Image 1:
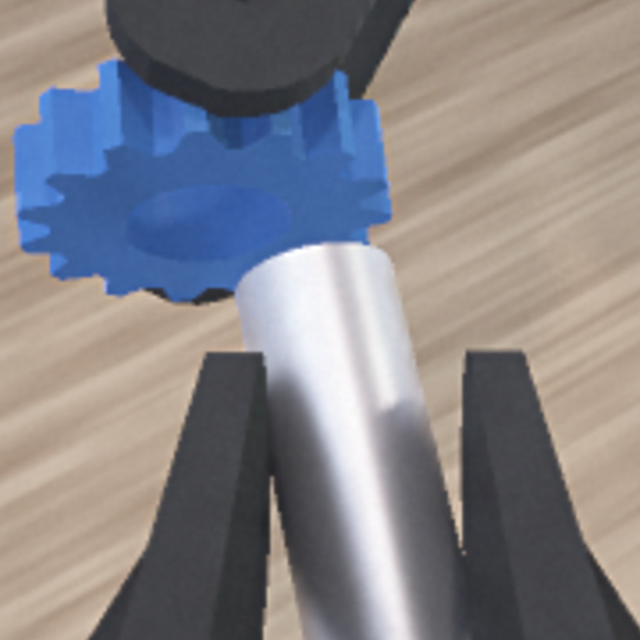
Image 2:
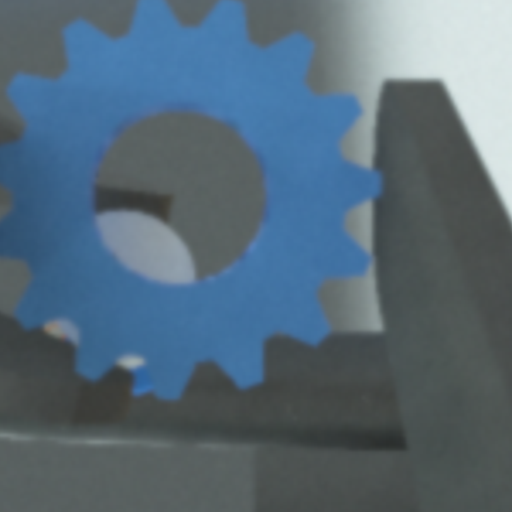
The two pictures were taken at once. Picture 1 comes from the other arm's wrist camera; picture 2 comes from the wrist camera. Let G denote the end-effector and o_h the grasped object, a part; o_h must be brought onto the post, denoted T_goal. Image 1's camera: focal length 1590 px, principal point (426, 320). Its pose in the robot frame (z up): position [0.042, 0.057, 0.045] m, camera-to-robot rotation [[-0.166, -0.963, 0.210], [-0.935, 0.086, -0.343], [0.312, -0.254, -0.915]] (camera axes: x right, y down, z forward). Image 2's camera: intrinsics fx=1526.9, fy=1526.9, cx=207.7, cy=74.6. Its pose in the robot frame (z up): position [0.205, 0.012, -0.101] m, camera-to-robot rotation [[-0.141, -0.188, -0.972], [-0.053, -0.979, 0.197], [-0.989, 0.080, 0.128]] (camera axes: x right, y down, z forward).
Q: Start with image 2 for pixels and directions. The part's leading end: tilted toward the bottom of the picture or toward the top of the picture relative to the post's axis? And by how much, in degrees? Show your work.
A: Leading end at (179, 196)
10 mm back along its center line: (179, 191)
If it were straight, that would be at (184, 180)
The difference has a component of 11.6 px toward the bottom of the picture
At about 13.0 px/mm, that's 11.6 / 13.0 = 0.9 mm
Its tail end leans asin(0.9 / 10) = 5° that way, so its leading end points toward the top of the picture
Answer: up, 5 degrees
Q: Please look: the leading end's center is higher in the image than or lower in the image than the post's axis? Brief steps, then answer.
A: Leading end at (179, 196), post at (121, 284)
Gap along the axis ≈ 8.6 mm
Pushed straight on, it lands at (176, 208)
Its miss has a component of 76.8 px toward the top of the picture
Scale that way ≈ 11.4 px/mm
Offset = 76.8 / 11.4 = 6.7 mm
Answer: higher
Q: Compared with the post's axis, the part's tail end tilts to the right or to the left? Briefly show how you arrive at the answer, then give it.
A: Leading end at (179, 196)
10 mm back along its center line: (179, 191)
If it were straight, that would be at (184, 180)
The difference has a component of 4.6 px to the left
At about 13.07 px/mm, that's 4.6 / 13.07 = 0.4 mm
Its tail end leans asin(0.4 / 10) = 2° that way, so its leading end points to the right
Answer: left
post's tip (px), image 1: (314, 281)
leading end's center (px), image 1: (207, 224)
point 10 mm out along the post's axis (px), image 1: (290, 175)
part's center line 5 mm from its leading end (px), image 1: (203, 172)
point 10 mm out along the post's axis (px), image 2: (121, 276)
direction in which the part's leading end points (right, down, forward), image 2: [-0.02, 0.11, 0.99]
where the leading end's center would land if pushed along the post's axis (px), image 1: (225, 315)
